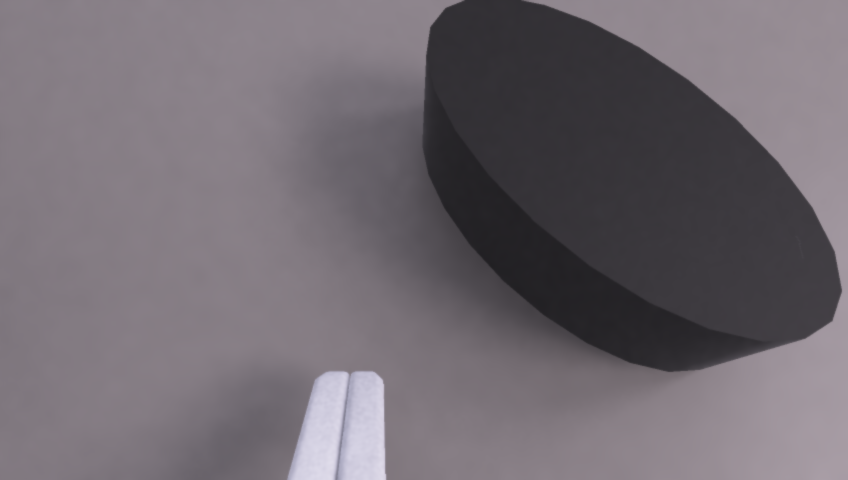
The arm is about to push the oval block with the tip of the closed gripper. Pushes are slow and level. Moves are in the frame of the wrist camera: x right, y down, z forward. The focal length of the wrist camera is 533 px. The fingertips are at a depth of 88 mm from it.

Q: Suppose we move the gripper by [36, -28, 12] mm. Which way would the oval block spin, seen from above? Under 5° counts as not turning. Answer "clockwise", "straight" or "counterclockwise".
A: straight
